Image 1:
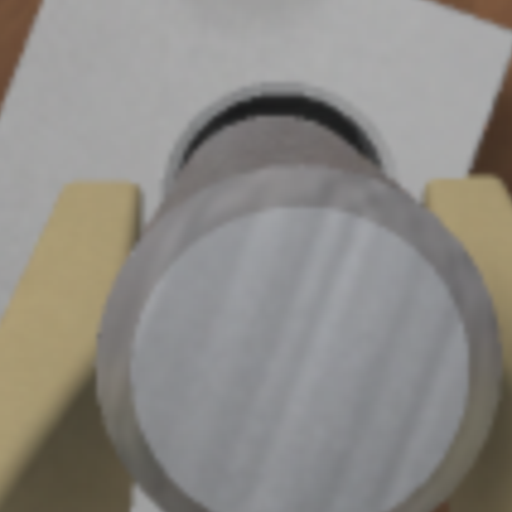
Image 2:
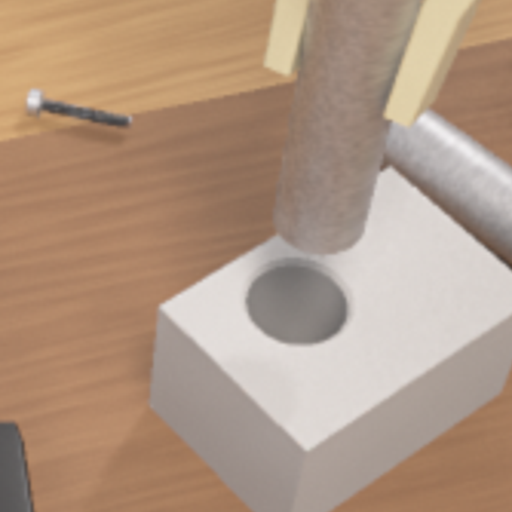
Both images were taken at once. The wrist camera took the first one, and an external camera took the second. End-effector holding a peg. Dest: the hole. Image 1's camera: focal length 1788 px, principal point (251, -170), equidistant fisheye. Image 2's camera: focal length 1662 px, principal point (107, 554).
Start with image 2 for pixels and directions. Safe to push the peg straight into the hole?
Yes. It's lined up and straight, so slide it straight in.
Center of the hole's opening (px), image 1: (281, 201)
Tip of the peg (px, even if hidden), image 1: (275, 220)
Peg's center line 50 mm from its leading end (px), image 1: (286, 285)
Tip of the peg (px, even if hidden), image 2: (317, 225)
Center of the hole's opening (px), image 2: (297, 301)
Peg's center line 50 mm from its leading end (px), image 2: (355, 46)
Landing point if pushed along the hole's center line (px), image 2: (301, 303)
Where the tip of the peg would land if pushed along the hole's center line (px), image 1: (272, 198)
